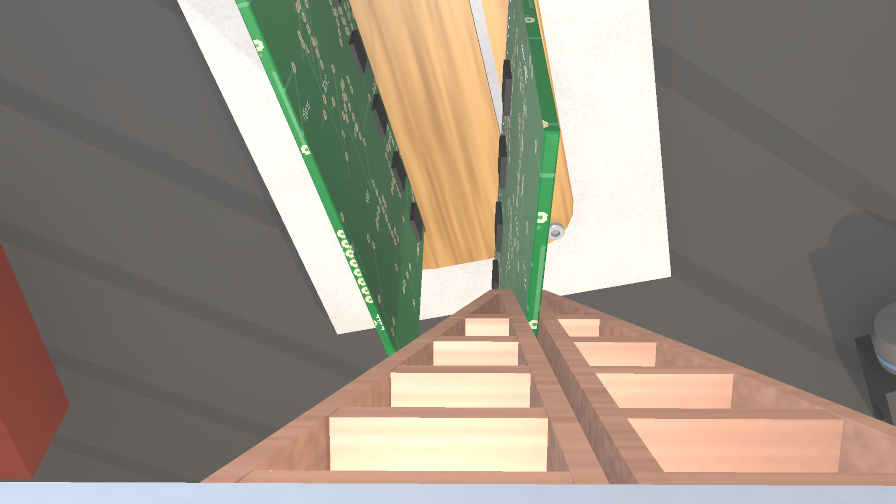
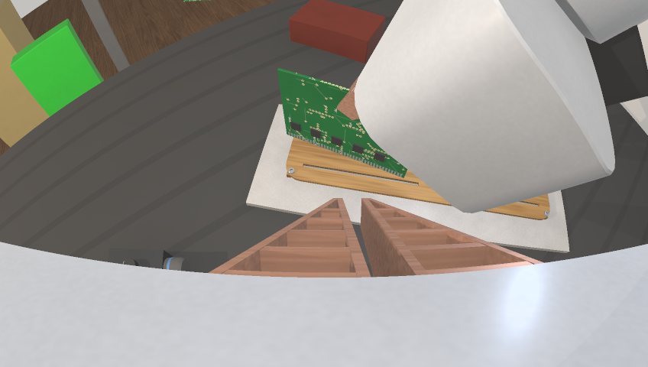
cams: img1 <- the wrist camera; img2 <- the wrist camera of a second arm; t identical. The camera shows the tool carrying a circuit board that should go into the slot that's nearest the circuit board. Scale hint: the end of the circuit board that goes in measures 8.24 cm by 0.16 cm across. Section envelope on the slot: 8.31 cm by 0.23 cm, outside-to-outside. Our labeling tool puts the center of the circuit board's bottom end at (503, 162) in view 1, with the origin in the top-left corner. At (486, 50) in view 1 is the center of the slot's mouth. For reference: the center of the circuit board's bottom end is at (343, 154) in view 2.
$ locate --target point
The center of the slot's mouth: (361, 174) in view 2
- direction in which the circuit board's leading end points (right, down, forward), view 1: [0.01, -0.64, 0.77]
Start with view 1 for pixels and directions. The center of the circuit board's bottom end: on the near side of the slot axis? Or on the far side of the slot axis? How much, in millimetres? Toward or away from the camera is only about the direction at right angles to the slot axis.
far side, 14 mm
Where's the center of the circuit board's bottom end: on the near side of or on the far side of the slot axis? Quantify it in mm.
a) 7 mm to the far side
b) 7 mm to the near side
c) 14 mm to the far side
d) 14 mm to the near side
c
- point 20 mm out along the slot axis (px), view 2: (364, 158)
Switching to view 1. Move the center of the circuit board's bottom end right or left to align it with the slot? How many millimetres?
left, 2 mm
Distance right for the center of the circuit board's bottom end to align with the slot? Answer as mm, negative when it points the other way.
-2
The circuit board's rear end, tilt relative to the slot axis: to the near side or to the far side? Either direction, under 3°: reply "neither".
neither
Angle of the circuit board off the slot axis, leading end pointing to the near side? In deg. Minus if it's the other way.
1
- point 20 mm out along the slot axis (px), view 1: (489, 97)
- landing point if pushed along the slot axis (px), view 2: (341, 171)
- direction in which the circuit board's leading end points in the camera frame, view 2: [0.00, 0.49, 0.87]
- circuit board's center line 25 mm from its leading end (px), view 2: (346, 130)
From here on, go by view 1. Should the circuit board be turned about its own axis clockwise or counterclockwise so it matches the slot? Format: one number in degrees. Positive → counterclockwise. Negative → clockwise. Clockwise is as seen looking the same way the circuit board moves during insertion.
14
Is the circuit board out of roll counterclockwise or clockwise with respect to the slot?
clockwise
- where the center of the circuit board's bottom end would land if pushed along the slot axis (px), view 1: (499, 110)
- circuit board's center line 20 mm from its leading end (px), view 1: (509, 226)
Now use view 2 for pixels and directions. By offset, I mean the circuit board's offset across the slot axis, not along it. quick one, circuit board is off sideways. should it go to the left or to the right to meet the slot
to the right
